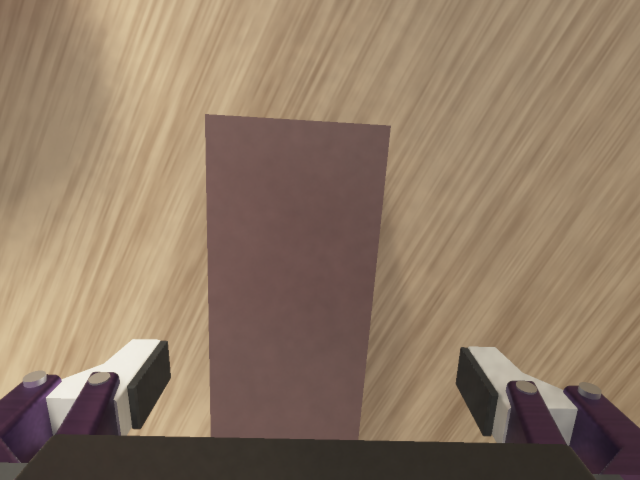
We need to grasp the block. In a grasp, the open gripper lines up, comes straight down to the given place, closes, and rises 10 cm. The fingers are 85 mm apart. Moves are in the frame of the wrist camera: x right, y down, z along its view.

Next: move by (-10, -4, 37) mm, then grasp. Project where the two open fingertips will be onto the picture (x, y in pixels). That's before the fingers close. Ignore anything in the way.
(181, 319) and (400, 324)

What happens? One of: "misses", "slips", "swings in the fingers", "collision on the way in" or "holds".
holds
